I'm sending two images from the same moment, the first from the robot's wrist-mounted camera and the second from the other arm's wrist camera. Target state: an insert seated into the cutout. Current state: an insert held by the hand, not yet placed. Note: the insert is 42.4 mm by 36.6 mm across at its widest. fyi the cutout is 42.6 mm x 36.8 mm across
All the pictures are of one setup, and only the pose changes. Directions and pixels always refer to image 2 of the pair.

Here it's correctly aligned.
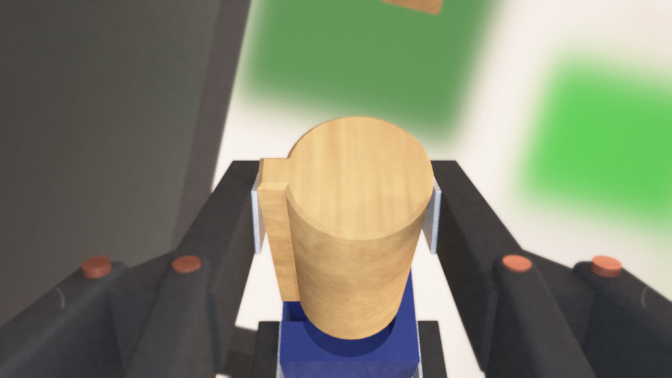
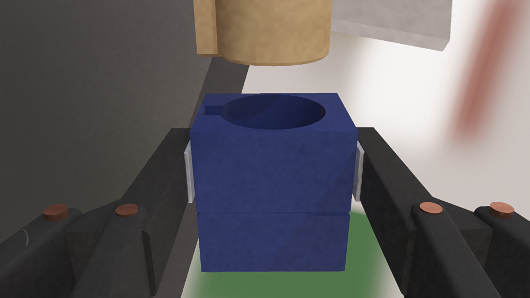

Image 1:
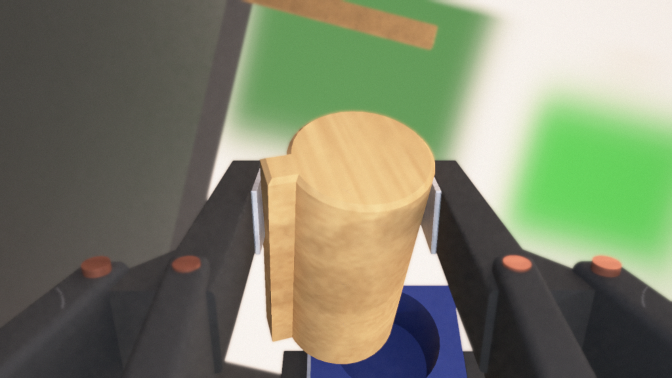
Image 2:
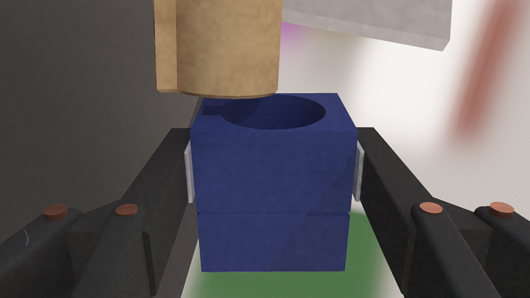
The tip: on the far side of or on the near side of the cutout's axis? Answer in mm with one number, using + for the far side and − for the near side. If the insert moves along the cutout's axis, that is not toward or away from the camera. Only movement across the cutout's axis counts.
6.3
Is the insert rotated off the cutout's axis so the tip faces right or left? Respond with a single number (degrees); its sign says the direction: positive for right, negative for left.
-3
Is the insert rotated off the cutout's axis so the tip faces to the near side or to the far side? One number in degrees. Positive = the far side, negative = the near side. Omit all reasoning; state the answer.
-8
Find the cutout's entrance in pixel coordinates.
(272,110)
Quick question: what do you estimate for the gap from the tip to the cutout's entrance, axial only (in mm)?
5.4 mm
